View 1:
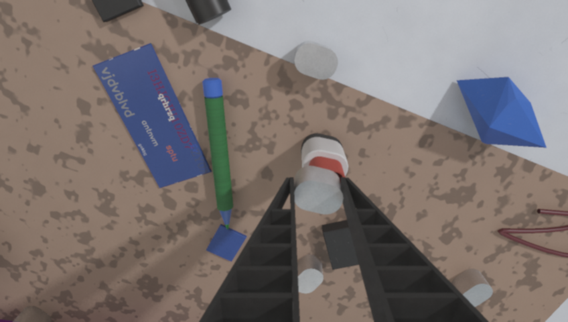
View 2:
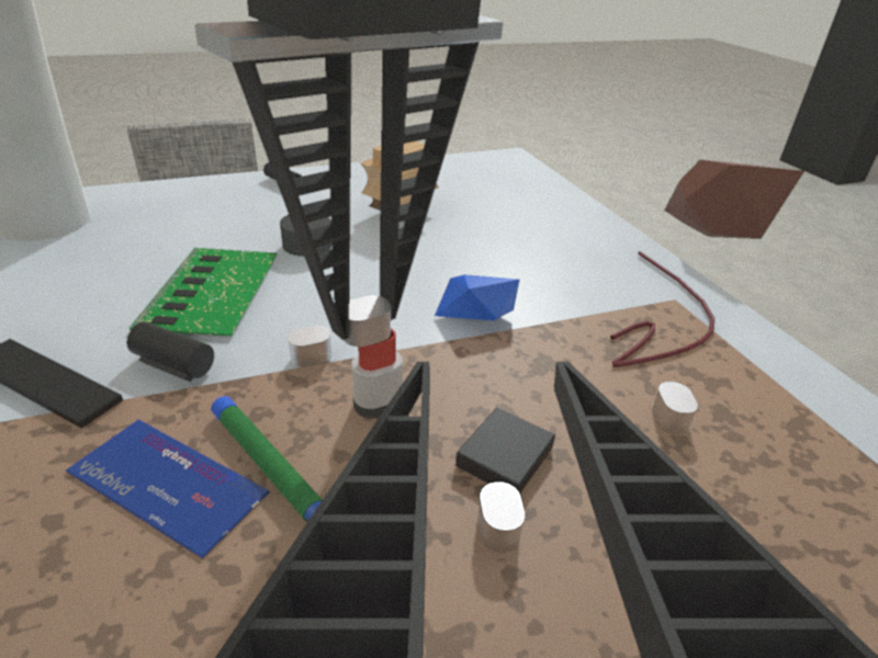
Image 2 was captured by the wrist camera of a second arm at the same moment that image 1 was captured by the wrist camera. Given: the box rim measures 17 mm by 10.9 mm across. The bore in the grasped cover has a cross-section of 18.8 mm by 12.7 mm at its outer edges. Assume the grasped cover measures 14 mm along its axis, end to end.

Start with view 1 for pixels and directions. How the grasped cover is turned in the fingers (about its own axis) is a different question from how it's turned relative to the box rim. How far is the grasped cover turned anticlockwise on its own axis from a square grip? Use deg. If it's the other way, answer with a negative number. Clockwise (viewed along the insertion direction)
-14
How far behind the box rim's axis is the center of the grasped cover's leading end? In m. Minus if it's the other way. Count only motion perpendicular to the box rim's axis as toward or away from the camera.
-0.0015
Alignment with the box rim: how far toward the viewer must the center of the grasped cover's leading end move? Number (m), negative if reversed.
-0.0015
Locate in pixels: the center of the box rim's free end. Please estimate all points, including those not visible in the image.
(327,180)
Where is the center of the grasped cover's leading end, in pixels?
(316,181)
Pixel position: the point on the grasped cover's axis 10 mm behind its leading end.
(317,192)
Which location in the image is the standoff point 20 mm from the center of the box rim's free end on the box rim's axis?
(331,201)
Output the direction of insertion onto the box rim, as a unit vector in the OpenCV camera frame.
[0.02, -0.39, 0.92]
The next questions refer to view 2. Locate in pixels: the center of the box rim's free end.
(376,335)
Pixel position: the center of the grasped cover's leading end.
(366,334)
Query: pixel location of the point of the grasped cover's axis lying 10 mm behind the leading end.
(365,315)
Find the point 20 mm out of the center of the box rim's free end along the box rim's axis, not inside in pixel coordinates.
(376,296)
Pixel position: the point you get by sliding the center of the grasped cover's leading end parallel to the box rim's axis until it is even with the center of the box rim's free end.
(366,339)
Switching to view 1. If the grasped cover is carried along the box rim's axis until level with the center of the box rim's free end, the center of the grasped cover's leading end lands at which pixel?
(316,179)
